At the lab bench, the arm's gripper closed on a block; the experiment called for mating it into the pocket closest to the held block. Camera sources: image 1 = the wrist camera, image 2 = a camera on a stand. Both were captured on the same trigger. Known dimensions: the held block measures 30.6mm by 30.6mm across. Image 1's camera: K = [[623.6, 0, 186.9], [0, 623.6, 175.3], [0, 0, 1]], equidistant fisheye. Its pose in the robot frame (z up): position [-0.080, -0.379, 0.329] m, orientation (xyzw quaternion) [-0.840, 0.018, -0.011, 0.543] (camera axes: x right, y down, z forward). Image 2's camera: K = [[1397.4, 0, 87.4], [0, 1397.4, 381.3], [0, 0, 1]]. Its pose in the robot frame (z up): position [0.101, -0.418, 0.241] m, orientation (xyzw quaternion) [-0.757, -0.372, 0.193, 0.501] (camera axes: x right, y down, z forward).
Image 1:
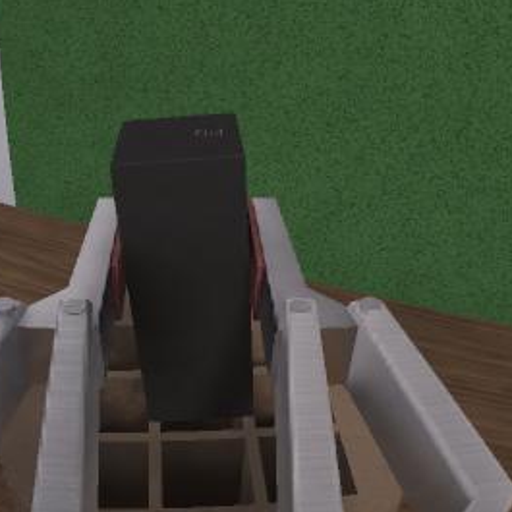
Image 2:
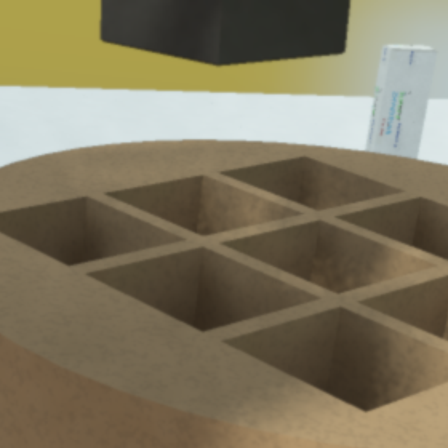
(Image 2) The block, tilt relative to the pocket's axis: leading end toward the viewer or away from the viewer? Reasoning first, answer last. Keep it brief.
If it were straight, the block would be seen about 79° from end-on
It's seen about 82° from end-on
Its rear end leans 82 - 79 = 3° away from the viewer, so its leading end points toward the viewer
Answer: toward

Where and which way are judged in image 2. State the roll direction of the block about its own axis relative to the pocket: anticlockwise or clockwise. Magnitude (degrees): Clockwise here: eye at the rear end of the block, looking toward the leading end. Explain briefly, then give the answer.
Across its leading end, its midline runs from [158, 53] to [280, 43]
Matched to the pocket, that would run from [160, 54] to [277, 42]
So it's rolled about 2° clockwise
Answer: 2° clockwise

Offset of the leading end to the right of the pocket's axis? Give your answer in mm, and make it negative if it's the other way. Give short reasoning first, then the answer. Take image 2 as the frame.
Leading end at [221, 48], pocket at [202, 286]
Gap along the axis ≈ 44.3 mm
Pushed straight in, it lands at [193, 282]
Its miss has a component of 10.1 px to the left
Scale that way ≈ 5.29 px/mm
Offset = 10.1 / 5.29 = 1.9 mm
Answer: -1.9

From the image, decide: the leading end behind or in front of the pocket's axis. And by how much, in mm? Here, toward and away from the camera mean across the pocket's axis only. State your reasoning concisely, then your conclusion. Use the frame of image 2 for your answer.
Image 2: leading end at [221, 48], pocket at [202, 286]
Image 1: leading end at [200, 385], pocket at [205, 471]
Let g be the gap along the axis, d the offset away from image 2's camera, and s the offset to the right in image 2
s ≈ -1.9 mm
In image 2 it looks 42.0 mm out along the axis: 0.94 g + 0.35 d = 42.0
In image 1 it looks -2.4 mm across the axis (right is positive): -0.74 d + 0.67 s = -2.4
Solving: g = 44.1 mm, d = 1.5 mm
Answer: 1.5 mm behind

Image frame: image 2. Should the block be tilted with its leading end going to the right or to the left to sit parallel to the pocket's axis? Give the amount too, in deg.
3° left
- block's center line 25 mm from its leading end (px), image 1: [195, 323]
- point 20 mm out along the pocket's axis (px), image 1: [207, 435]
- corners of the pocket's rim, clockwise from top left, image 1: [160, 440], [245, 437], [255, 504], [161, 508]
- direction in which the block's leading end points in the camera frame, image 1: [0.08, 0.91, 0.41]
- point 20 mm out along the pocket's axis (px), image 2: [215, 184]
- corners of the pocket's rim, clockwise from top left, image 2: [84, 273], [203, 246], [322, 298], [202, 332]
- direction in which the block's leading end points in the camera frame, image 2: [-0.04, 0.93, 0.37]
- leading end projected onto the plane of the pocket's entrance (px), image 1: [199, 472]

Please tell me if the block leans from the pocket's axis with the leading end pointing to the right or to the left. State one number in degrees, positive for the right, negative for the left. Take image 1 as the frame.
4

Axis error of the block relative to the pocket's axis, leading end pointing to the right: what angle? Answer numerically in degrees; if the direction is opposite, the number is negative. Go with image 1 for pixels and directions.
4
